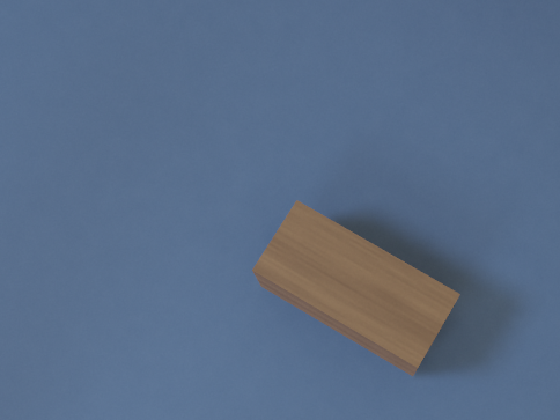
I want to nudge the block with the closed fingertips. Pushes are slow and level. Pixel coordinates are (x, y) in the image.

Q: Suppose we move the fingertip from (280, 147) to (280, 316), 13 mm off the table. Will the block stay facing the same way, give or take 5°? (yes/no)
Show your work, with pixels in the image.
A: In the image, it goes mostly down.
The center of mass is at (356, 290).
The push's line passes left of the center of mass.
Pushing down, left of the center of mass, turns it counterclockwise.
Answer: no
